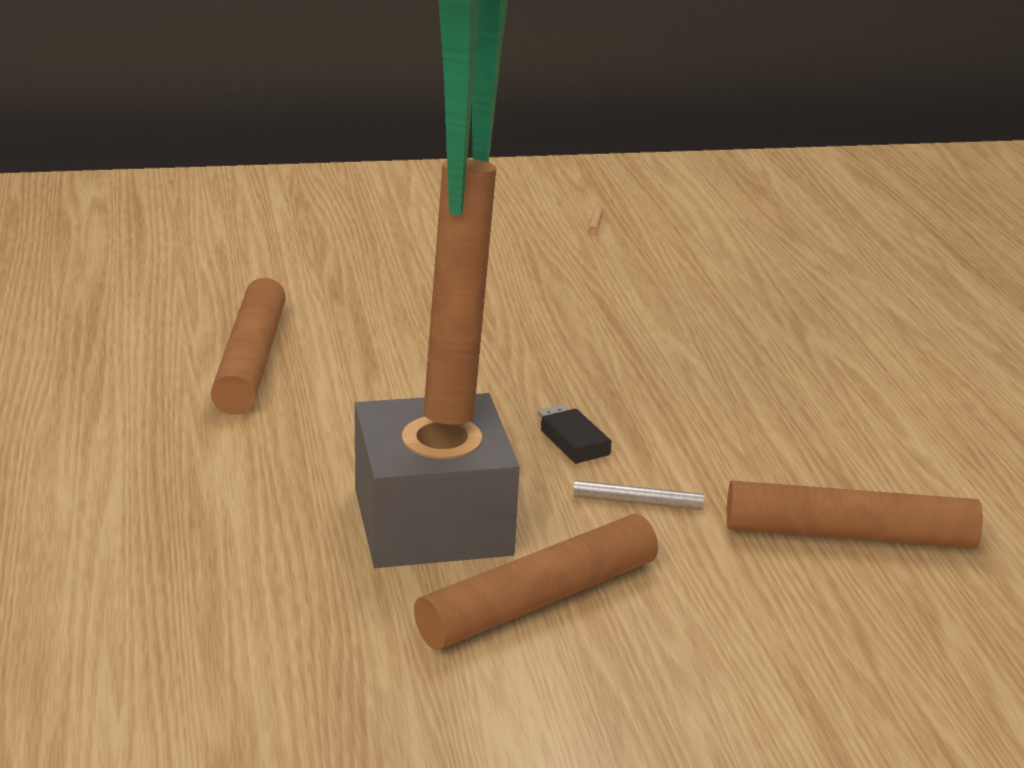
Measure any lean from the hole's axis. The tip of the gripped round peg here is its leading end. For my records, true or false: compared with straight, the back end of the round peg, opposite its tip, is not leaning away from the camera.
False
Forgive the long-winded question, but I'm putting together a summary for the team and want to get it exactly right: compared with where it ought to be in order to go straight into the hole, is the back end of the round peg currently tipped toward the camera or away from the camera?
Away
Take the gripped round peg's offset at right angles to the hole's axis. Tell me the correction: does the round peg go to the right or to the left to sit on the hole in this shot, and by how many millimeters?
To the left, 2.6 millimeters
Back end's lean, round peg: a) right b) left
a
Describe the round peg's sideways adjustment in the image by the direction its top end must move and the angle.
Left, 3°
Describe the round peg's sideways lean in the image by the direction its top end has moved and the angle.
Right, 3°
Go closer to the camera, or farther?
Closer.
